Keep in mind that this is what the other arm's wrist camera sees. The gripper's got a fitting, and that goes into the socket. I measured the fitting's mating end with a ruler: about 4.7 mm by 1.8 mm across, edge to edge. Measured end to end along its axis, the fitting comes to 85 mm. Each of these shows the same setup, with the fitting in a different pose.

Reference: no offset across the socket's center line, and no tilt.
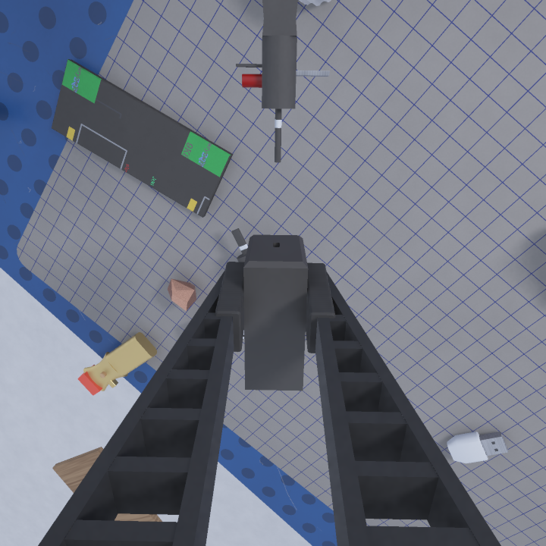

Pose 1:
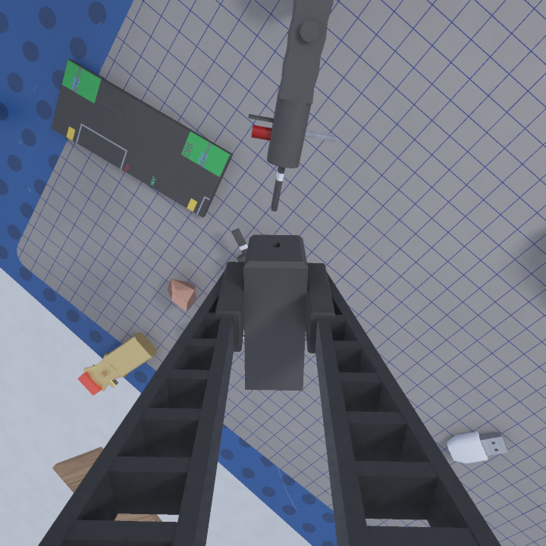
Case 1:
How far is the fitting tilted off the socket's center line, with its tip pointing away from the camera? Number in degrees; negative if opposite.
6
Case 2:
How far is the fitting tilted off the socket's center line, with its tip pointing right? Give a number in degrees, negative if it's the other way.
-9
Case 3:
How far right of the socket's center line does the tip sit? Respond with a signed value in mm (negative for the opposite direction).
-0.9
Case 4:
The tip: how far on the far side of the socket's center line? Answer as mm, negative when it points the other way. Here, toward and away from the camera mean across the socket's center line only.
0.9
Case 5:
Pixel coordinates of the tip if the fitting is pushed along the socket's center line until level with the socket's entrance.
(273, 243)

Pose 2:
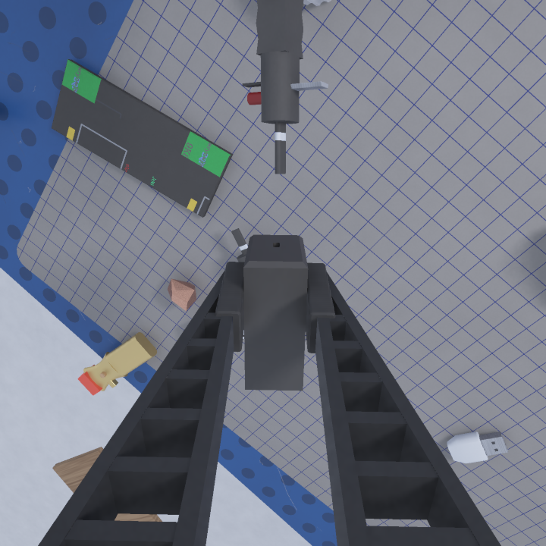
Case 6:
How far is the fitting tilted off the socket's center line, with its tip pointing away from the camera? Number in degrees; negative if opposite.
-8
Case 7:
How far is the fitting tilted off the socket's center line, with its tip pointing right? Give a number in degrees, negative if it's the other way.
1
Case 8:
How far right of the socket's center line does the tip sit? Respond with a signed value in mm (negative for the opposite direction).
0.8
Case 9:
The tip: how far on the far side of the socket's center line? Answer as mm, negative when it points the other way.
0.8
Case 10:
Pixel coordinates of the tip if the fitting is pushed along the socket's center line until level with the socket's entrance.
(279, 244)

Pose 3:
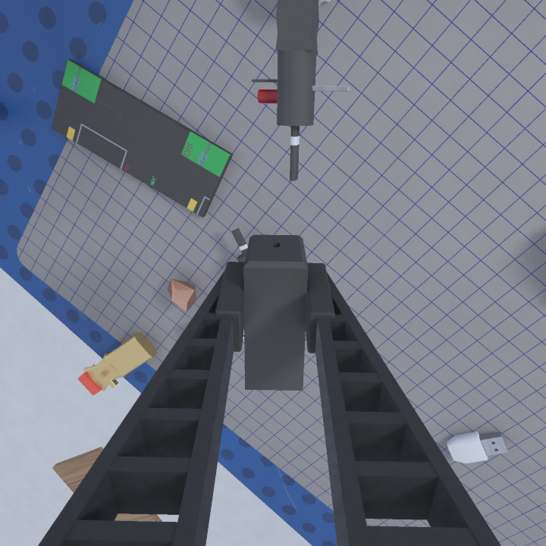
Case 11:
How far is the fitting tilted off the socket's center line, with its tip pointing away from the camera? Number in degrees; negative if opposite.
0
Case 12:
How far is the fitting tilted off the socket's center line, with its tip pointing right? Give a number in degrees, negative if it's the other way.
0
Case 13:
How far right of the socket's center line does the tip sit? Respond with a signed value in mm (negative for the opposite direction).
4.6
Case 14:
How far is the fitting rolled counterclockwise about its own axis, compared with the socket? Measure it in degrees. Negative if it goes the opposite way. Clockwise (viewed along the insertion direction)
-12
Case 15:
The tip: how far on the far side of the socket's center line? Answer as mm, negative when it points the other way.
-7.0
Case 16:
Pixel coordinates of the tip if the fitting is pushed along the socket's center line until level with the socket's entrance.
(291, 252)

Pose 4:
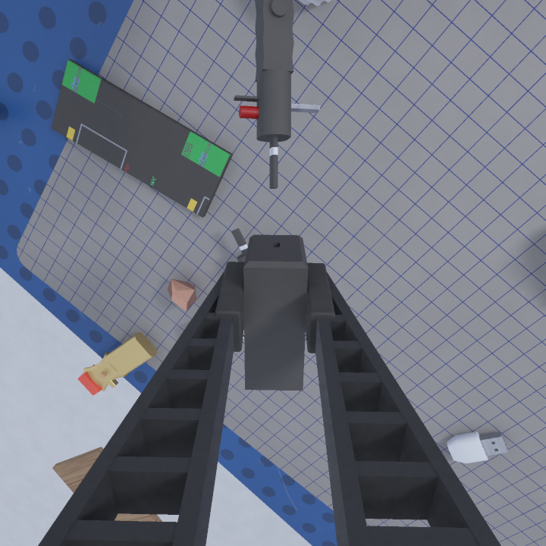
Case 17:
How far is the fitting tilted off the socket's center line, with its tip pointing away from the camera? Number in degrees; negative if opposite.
-15
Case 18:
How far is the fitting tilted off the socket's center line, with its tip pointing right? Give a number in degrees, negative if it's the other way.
1
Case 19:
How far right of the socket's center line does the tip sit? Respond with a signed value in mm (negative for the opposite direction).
-1.1
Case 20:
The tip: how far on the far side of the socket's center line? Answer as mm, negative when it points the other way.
0.7
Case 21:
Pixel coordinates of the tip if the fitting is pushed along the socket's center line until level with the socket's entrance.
(272, 244)

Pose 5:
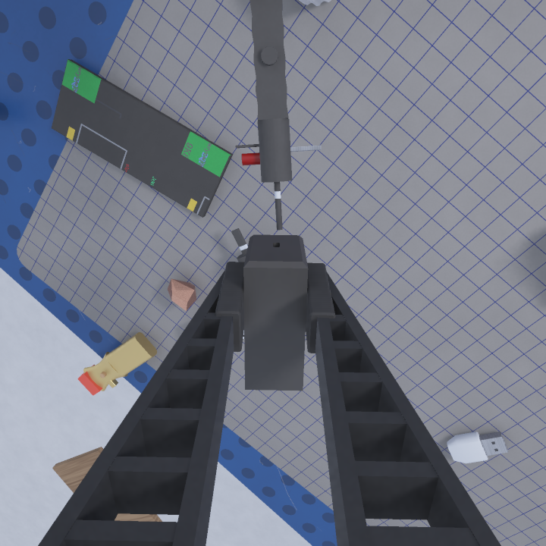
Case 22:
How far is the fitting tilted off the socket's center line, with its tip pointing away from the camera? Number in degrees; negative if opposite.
-8
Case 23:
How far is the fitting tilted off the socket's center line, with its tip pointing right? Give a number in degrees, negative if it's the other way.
4
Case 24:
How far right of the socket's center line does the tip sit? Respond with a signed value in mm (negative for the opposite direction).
0.9
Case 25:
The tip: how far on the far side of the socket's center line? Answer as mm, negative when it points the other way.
1.5
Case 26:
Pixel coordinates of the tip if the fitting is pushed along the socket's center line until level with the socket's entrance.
(279, 243)

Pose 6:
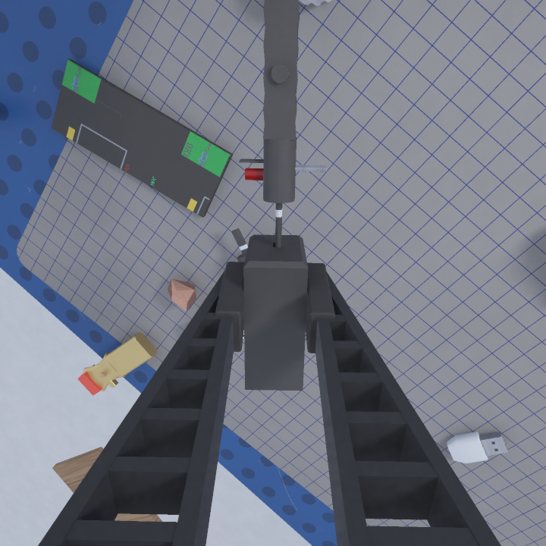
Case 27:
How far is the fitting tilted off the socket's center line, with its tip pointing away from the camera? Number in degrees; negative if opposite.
0
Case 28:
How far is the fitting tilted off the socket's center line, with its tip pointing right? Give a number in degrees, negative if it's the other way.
0
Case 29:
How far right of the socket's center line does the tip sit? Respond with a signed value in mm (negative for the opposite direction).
0.6
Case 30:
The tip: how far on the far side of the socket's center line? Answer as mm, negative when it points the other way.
-1.0
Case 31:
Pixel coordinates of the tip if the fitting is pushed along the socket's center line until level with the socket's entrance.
(278, 245)

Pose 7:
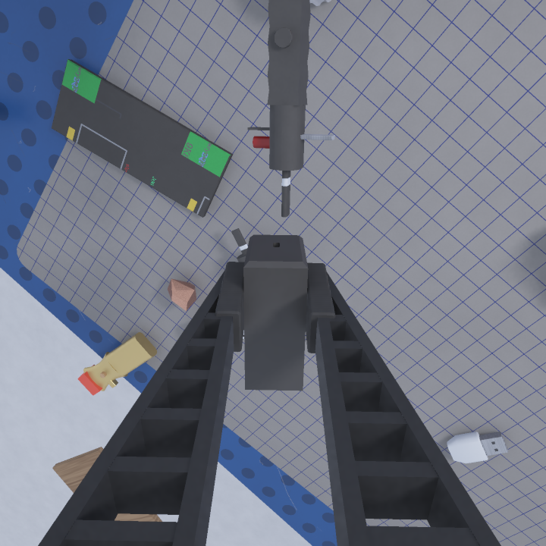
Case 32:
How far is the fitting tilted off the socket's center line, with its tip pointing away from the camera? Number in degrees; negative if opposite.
0
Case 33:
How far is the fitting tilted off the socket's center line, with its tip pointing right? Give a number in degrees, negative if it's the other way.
0
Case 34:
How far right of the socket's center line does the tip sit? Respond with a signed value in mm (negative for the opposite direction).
2.6
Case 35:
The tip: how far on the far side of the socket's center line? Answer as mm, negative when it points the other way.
2.3
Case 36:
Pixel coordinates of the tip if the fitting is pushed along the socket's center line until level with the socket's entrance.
(284, 242)
